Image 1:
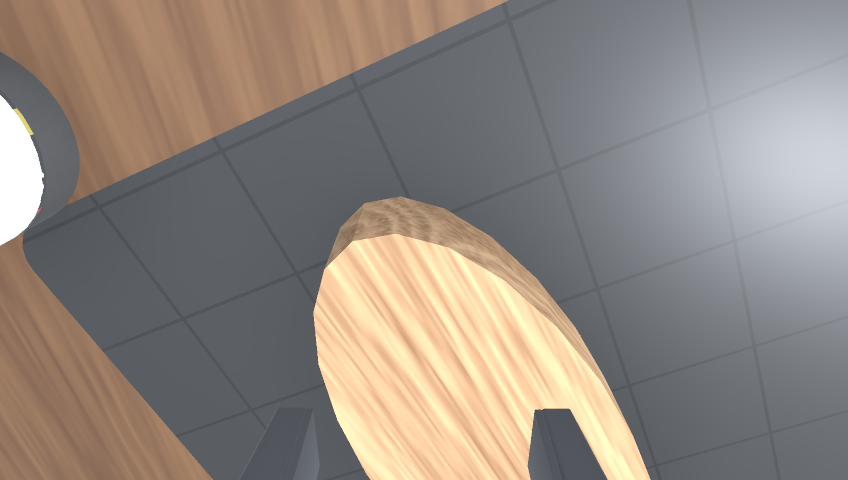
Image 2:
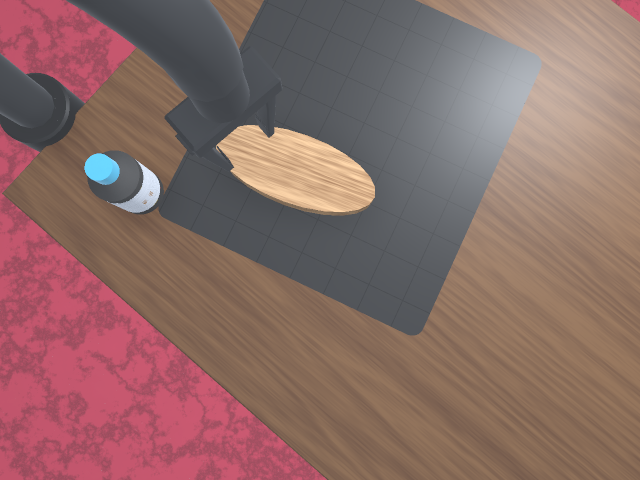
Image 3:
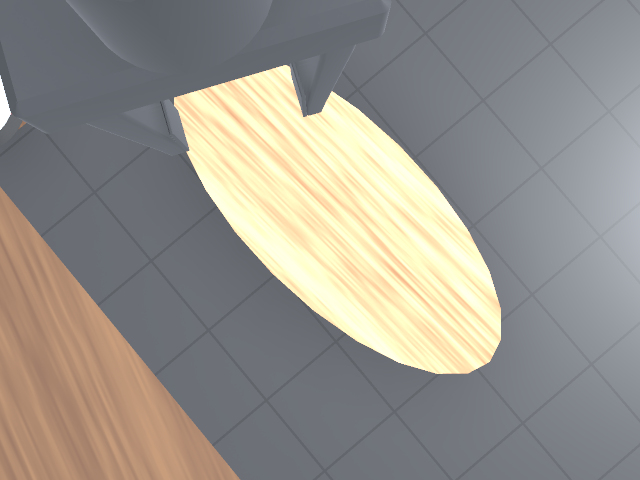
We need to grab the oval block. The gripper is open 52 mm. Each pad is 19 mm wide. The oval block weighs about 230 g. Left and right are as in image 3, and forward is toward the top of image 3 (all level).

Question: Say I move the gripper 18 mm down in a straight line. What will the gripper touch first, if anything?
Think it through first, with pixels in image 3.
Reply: Path of the gripper's tip: [240, 113] to [244, 121]
Height above the table: 57 mm to 40 mm
Nothing is in the way.
Answer: Nothing
